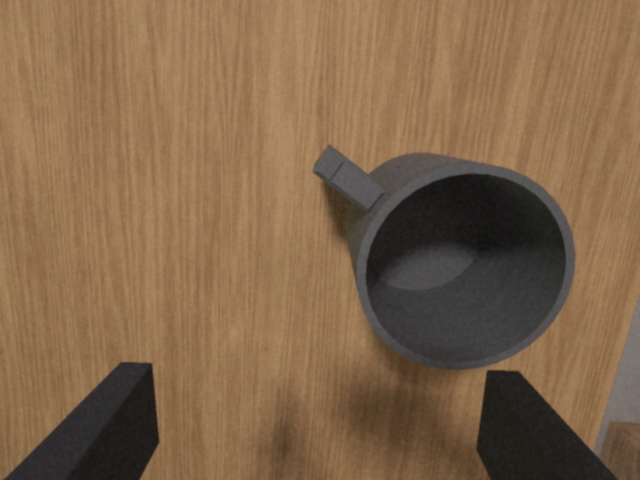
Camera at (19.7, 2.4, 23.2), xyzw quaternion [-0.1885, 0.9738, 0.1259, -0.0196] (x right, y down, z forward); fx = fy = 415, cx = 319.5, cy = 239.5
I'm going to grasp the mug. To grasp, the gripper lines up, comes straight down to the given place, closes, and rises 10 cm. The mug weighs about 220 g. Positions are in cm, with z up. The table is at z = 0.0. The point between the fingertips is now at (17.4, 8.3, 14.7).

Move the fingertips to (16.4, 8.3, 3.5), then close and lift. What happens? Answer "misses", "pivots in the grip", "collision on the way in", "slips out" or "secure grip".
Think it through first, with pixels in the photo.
Open fingertips: (264, 268) and (417, 271)
Their height above the table: 3.5 cm
Way in: clear.
The fingers overlap it by 4.8 cm from their tips.
Width at the pads: 0.5 cm
Once gripped, the pads press on it about 5° from head-on.
Weight: about 220 g
Center of mass: (423, 234), 3.6 cm horizontally from the middle of where it's gripped
The pads can hold that.
Answer: secure grip
